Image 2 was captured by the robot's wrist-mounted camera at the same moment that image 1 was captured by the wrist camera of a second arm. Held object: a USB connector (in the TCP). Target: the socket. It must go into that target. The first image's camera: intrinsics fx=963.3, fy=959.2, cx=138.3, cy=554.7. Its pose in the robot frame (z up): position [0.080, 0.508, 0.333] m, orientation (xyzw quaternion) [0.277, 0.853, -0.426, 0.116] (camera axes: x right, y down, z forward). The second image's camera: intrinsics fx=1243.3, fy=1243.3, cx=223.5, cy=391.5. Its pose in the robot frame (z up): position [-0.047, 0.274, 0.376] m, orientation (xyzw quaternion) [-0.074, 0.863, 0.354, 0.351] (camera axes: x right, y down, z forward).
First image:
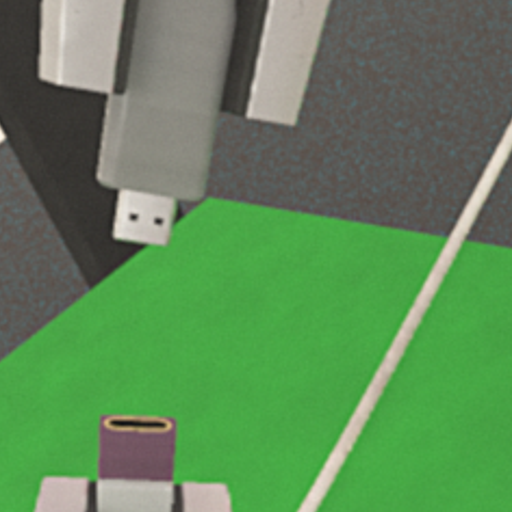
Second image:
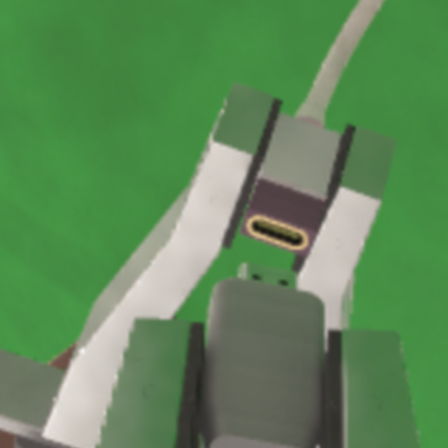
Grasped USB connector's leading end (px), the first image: (141, 241)
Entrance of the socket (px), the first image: (137, 424)
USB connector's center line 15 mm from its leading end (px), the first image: (159, 130)
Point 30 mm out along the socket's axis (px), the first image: (146, 216)
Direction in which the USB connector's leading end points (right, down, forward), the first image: [-0.16, 0.88, 0.45]
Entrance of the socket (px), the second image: (277, 232)
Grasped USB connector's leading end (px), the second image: (269, 272)
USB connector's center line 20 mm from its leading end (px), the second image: (263, 368)
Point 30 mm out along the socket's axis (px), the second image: (238, 367)
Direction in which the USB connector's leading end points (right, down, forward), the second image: [0.06, -0.67, 0.74]
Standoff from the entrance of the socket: 23.2 mm
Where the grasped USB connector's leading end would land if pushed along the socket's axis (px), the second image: (298, 171)
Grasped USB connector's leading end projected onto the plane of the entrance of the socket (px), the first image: (135, 389)

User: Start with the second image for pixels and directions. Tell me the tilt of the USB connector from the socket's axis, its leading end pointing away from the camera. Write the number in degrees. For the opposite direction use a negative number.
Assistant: +7

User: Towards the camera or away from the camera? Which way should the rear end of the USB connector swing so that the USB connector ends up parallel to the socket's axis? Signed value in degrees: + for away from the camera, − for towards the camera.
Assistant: +7

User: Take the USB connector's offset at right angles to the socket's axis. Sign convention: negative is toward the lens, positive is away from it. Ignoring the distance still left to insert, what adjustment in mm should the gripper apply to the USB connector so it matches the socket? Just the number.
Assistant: 12.5

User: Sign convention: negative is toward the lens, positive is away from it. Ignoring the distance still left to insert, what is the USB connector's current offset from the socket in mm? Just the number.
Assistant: -12.5

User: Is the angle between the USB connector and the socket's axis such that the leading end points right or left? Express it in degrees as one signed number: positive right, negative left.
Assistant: -8

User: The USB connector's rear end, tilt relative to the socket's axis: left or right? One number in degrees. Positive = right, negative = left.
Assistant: +8

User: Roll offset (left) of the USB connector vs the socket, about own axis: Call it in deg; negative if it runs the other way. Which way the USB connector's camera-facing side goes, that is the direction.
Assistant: +4
